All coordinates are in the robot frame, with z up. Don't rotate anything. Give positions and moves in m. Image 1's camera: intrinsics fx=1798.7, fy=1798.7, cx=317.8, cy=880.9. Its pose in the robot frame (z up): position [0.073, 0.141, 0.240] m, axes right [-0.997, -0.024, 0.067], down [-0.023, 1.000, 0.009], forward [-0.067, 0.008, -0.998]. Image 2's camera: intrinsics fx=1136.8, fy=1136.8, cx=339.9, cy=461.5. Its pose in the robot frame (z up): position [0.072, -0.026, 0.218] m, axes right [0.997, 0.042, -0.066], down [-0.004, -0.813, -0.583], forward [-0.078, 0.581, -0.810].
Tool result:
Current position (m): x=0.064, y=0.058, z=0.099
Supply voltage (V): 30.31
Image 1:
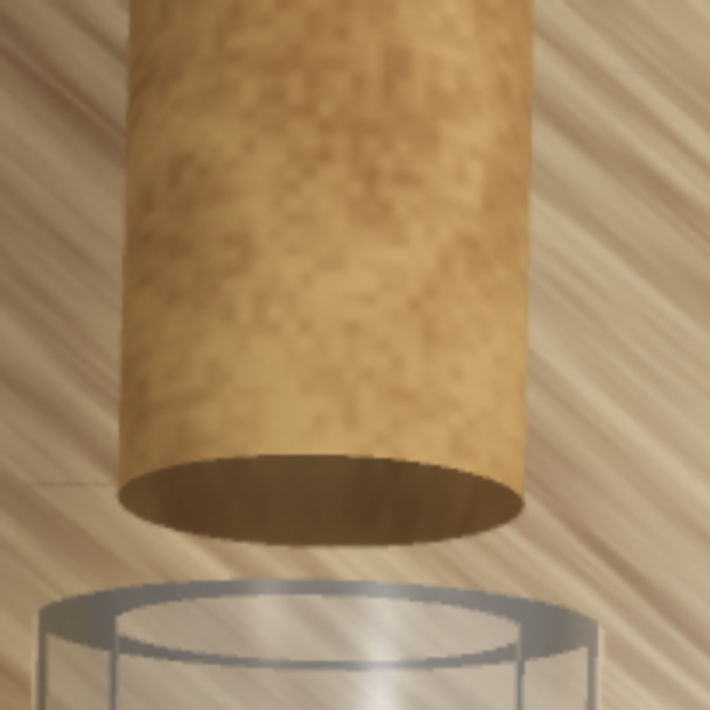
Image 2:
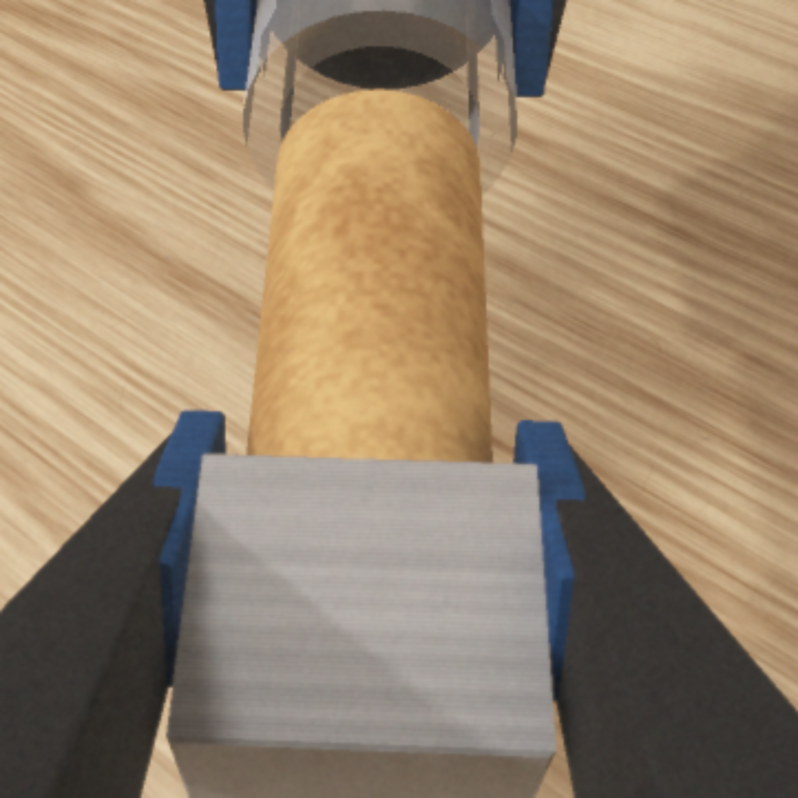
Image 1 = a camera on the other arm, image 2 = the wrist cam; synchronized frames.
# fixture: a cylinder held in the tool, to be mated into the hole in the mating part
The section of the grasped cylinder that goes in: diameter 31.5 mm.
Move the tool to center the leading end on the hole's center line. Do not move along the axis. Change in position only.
x=0.000, y=0.000, z=0.000
